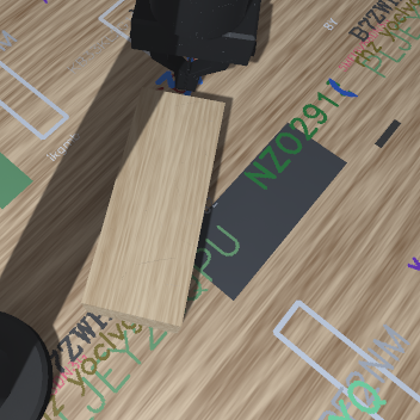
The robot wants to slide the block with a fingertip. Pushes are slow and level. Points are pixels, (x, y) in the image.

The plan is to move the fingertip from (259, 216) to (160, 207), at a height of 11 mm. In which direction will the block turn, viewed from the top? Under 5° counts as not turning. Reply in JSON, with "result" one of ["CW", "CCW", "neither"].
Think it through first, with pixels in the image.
In the image, it goes mostly left.
The center of mass is at (158, 204).
The push's line passes through the center of mass.
Pushing left, through the center of mass, slides it with almost no turn.
Answer: {"result": "neither"}
